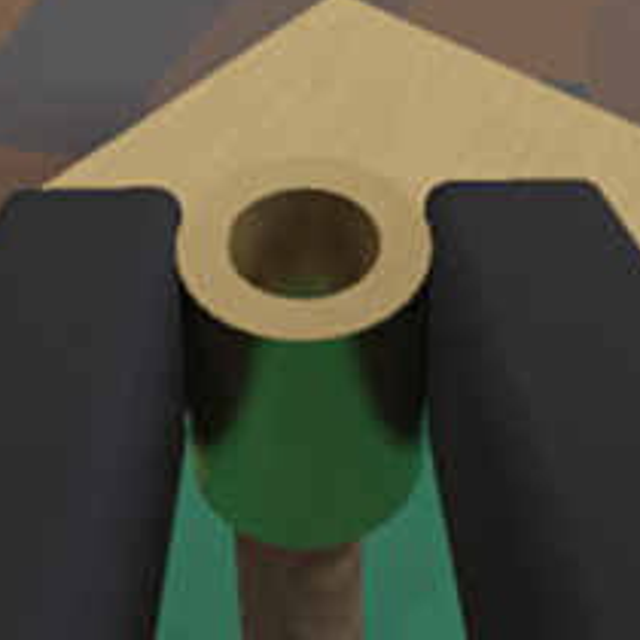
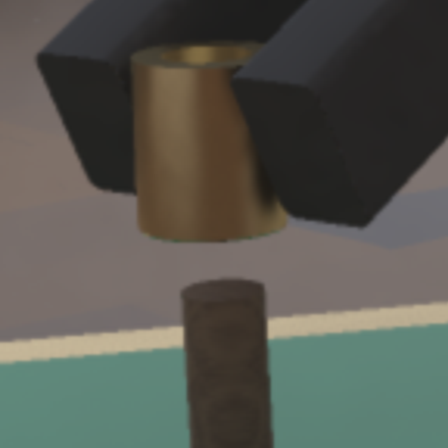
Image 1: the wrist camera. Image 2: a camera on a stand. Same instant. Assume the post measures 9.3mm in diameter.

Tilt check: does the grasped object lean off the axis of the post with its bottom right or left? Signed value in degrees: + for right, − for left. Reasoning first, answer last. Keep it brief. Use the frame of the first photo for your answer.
Bottom at (307, 447)
10 mm back along its center line: (305, 345)
If it were straight, that would be at (303, 340)
The difference has a component of 2.0 px right
At about 14.7 px/mm, that's 2.0 / 14.7 = 0.1 mm
Its back end leans asin(0.1 / 10) = 1° that way, so its bottom points left
=> -1
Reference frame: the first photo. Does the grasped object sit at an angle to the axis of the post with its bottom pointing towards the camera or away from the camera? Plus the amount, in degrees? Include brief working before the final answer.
Bottom at (307, 447)
10 mm back along its center line: (305, 345)
If it were straight, that would be at (303, 340)
The difference has a component of 4.8 px towards the camera
At about 10.92 px/mm, that's 4.8 / 10.92 = 0.4 mm
Its back end leans asin(0.4 / 10) = 2° that way, so its bottom points away from the camera
=> 2 degrees away
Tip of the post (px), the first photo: (297, 519)
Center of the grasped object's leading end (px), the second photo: (213, 227)
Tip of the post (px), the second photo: (222, 290)
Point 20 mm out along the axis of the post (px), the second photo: (212, 114)
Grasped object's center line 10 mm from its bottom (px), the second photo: (209, 138)
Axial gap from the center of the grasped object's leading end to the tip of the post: 7.1 mm
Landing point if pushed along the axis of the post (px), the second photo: (216, 288)
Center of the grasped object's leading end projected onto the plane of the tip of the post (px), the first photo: (309, 518)
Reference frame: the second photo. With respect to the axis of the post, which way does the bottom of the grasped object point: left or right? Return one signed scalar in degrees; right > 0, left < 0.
-1
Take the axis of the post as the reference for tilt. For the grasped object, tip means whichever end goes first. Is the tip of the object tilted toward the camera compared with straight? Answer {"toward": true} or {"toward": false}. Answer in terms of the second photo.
{"toward": true}
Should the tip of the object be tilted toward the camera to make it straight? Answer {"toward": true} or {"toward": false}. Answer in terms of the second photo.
{"toward": false}
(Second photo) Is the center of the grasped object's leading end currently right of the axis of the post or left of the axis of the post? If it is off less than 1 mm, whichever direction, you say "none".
none
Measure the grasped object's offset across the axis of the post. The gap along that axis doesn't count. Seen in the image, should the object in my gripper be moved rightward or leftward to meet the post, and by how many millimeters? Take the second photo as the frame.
Rightward, 0.7 mm
